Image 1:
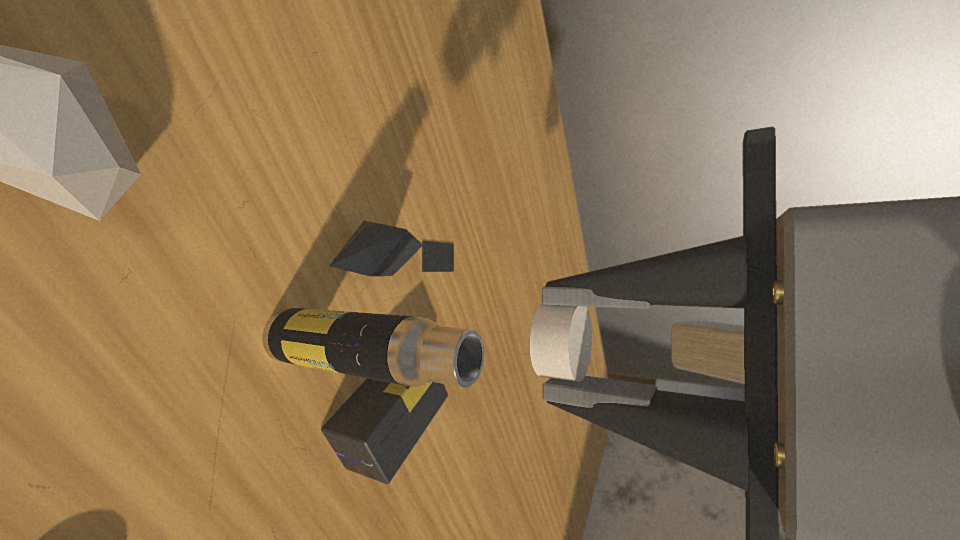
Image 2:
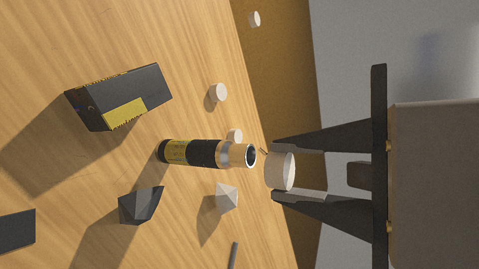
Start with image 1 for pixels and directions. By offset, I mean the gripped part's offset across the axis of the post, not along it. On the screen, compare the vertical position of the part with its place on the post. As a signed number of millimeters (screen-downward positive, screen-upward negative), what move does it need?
+8.4 mm
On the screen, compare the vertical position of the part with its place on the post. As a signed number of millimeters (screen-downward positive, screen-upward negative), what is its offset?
-8.4 mm
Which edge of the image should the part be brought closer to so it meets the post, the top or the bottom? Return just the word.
bottom
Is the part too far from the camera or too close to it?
Too far from the camera, by 10.1 mm.
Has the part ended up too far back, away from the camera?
Yes
